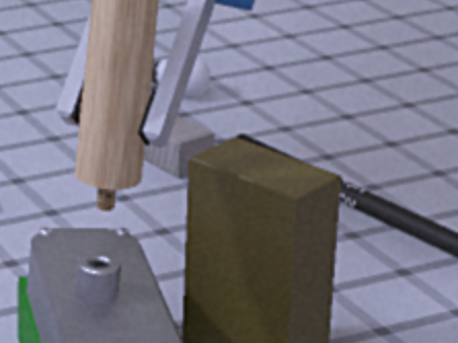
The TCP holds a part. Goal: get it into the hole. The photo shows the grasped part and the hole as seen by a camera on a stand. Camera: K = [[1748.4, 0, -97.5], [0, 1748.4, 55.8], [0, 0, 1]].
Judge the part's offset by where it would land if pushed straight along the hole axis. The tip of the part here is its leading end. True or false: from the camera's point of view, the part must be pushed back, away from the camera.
True
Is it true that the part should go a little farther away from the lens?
Yes
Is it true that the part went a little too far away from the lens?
No
